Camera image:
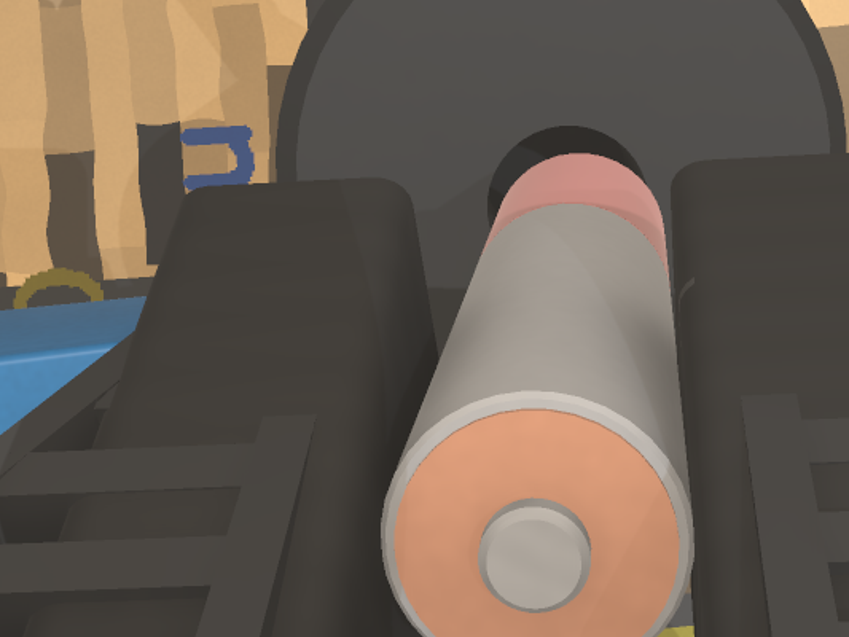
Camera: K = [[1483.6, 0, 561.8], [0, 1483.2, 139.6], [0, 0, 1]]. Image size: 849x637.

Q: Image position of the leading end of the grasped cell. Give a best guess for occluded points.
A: [579, 235]
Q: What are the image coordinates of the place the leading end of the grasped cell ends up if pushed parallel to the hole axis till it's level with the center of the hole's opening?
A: [567, 205]
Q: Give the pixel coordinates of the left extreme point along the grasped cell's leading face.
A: [499, 233]
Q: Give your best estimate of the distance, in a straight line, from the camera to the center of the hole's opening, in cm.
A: 10.3 cm
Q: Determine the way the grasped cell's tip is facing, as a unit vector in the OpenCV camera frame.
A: [0.04, -0.17, 0.98]
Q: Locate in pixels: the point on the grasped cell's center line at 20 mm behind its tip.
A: [566, 330]
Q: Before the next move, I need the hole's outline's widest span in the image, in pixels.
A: 162
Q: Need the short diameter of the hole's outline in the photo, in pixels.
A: 158
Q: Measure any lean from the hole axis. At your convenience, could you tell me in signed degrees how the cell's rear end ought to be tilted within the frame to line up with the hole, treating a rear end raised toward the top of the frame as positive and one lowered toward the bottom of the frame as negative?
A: +2°
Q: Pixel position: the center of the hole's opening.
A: [568, 206]
